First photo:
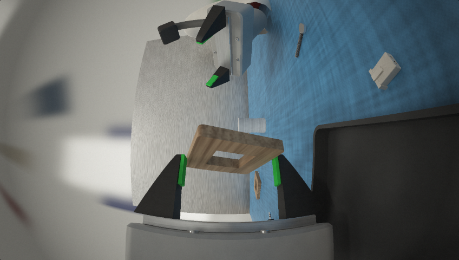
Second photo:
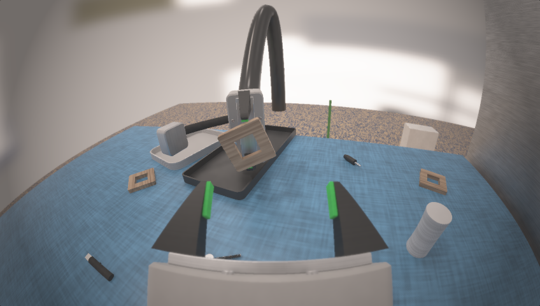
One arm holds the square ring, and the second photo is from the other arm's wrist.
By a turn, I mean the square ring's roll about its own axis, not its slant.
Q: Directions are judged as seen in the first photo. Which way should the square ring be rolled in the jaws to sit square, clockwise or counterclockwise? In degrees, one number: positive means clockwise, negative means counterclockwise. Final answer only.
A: -21

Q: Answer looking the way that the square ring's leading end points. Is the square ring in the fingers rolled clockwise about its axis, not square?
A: yes

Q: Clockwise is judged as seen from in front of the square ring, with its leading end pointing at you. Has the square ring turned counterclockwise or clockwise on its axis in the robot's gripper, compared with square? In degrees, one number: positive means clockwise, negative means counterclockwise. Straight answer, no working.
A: -21

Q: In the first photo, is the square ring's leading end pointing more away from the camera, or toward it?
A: away
